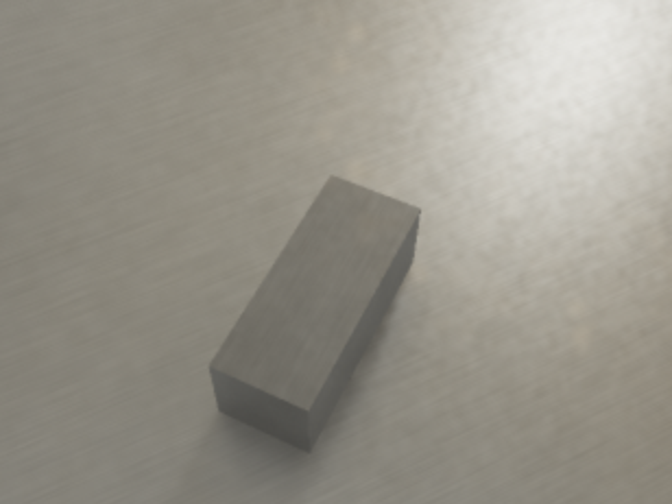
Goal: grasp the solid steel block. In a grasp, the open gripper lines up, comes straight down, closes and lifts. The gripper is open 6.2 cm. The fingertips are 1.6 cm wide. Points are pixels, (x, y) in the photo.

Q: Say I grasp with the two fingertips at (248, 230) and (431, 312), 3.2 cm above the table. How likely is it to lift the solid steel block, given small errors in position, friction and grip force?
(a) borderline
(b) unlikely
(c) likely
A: b
